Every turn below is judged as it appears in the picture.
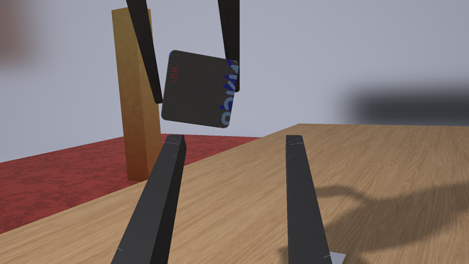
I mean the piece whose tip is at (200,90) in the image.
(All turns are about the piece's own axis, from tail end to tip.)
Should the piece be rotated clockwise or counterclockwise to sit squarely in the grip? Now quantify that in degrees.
counterclockwise, 17°

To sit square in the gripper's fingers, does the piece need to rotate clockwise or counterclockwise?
counterclockwise
